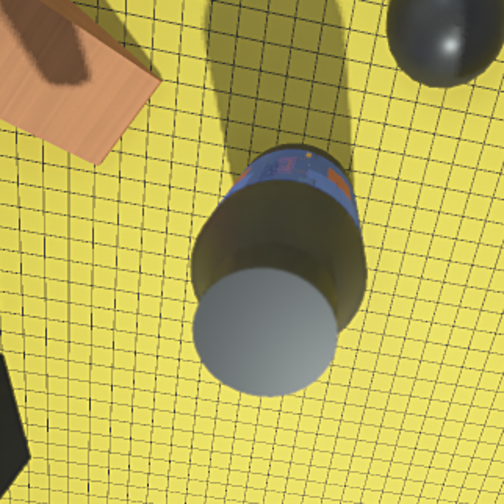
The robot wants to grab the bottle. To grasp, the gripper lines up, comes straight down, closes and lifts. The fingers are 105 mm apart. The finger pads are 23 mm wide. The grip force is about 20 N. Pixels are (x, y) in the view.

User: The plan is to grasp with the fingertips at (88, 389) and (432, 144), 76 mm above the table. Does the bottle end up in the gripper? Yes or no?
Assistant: Yes
